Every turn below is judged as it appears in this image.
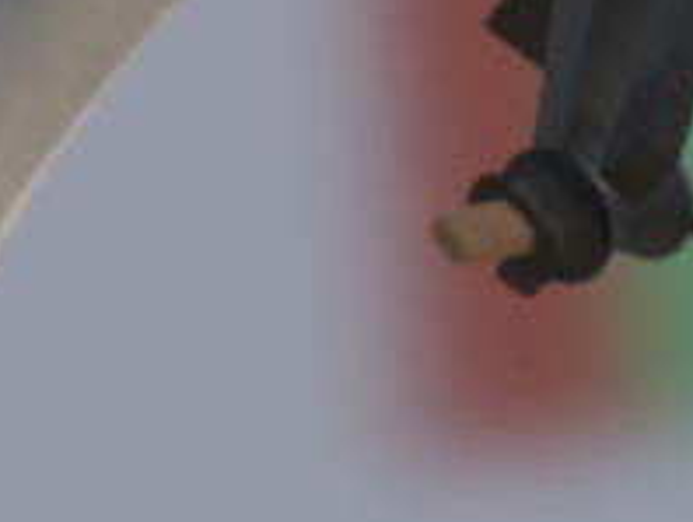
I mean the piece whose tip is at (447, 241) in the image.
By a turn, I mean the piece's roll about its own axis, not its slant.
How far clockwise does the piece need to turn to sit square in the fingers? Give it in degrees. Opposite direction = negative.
12
